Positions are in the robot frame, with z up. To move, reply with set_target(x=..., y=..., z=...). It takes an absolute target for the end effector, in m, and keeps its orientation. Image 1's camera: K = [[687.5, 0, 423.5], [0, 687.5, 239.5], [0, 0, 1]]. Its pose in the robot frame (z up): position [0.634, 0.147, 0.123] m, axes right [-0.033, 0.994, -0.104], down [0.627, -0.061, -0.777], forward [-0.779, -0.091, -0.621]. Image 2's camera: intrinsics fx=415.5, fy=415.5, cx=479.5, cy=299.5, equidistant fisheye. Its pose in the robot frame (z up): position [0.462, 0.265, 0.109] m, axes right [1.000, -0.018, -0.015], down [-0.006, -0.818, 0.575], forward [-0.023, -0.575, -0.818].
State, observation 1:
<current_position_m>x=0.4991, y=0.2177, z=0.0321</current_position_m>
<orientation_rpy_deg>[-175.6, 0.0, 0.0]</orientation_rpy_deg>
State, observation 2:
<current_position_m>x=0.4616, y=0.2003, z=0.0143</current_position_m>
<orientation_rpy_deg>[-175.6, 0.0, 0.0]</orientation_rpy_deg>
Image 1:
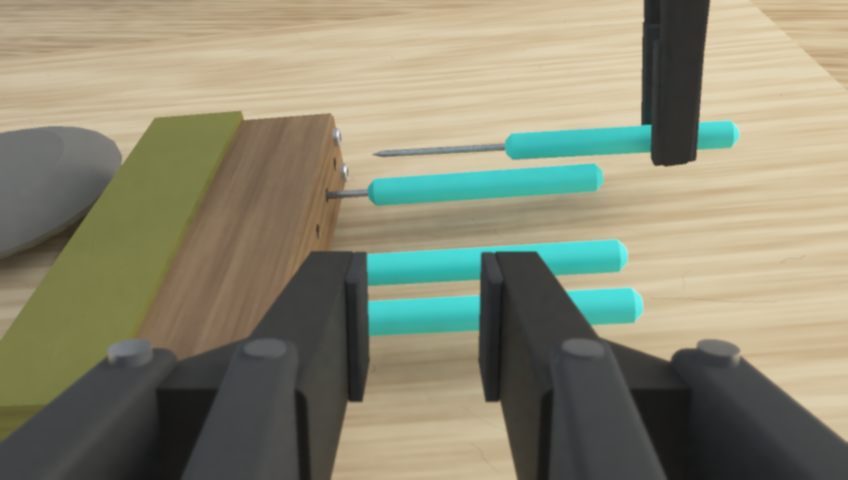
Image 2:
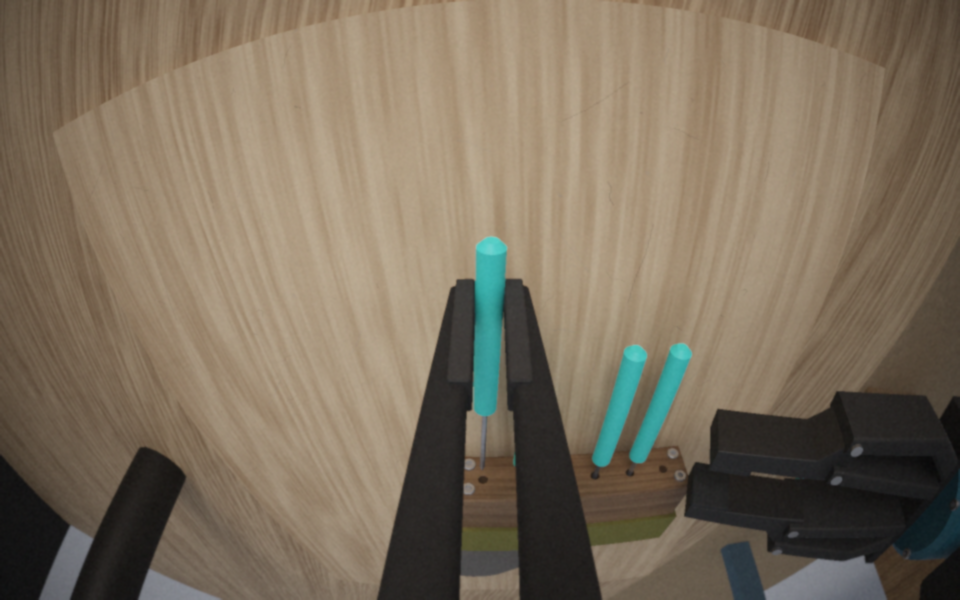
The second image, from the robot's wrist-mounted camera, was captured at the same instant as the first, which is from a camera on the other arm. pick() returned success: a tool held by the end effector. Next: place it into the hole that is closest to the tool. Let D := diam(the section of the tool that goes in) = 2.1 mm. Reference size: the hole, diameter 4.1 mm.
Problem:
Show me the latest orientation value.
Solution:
[-175.6, 0.0, 0.0]

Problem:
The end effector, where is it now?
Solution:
x=0.4616, y=0.2003, z=0.0143

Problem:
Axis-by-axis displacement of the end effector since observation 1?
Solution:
x=-0.0375, y=-0.0174, z=-0.0178
